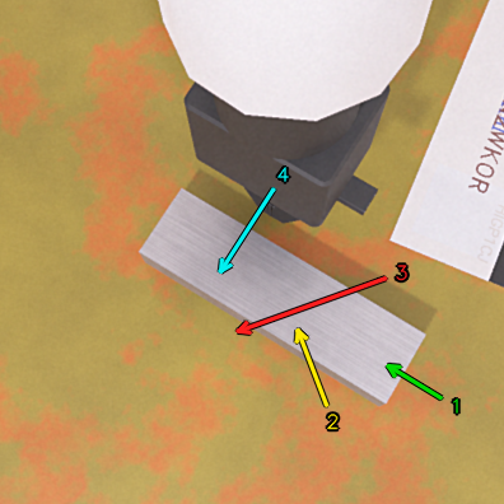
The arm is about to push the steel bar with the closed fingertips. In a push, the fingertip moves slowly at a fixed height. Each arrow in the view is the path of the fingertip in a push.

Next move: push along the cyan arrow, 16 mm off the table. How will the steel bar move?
It slides, and turns counterclockwise by about 20° (seen from above).

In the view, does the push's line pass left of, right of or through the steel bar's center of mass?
Left of it

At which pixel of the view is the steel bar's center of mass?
(280, 297)
